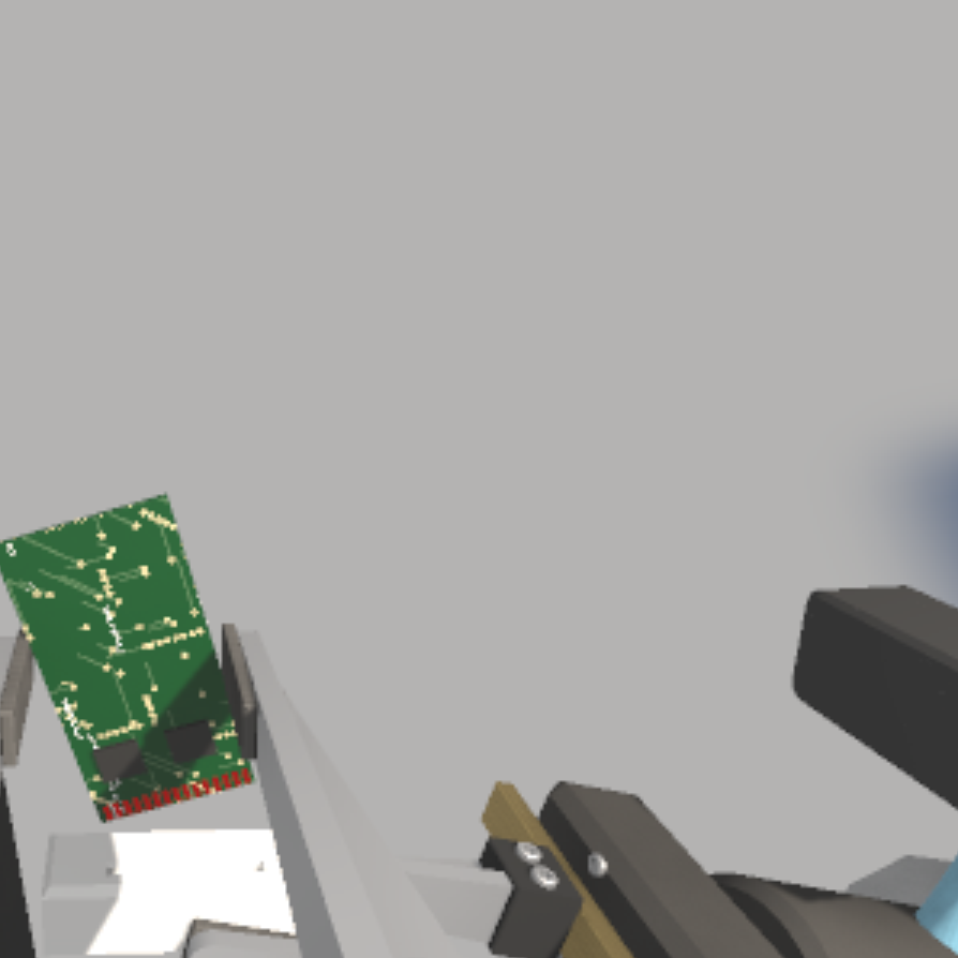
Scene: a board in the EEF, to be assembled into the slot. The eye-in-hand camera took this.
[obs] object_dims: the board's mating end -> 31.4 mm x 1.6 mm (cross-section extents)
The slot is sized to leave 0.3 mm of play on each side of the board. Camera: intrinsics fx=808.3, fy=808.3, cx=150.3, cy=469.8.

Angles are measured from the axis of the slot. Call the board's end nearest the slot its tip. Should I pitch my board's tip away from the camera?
No.

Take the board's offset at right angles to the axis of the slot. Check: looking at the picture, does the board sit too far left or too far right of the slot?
Too far left

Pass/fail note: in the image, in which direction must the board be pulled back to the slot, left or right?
Right

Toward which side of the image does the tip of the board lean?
Right

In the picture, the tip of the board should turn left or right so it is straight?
left

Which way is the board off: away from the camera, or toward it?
toward

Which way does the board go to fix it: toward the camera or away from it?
Away from the camera, 4 mm.

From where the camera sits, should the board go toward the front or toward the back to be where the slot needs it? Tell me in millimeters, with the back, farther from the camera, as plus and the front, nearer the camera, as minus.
+4 mm
